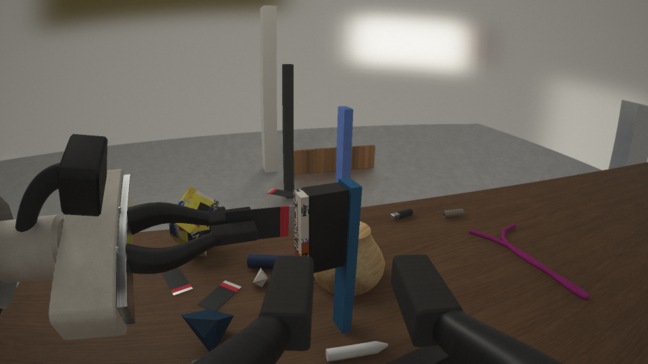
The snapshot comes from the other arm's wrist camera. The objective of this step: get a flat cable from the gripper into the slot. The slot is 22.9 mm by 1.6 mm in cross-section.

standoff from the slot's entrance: 4.3 mm
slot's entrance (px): (297, 216)

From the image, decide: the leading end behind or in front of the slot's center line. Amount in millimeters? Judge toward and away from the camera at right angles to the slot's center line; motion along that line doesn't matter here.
Unclear from this view: somewhere between 13.0 mm in front and 2.0 mm in front. A closer look or another angle would help.
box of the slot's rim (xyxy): [296, 201, 298, 231]

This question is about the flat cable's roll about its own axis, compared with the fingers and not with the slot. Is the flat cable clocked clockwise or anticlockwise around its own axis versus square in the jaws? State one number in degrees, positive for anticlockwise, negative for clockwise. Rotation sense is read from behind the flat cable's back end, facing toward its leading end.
17.5
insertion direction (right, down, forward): [0.91, -0.13, 0.38]

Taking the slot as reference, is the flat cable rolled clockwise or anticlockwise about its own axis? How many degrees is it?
clockwise, 0.8°

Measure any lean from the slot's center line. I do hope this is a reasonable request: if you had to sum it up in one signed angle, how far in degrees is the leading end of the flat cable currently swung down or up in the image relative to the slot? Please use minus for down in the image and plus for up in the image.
-3.5°
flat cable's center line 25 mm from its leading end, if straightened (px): (258, 226)
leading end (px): (294, 220)
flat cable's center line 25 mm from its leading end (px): (257, 224)
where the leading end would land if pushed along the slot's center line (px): (300, 219)
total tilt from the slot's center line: 3.7°
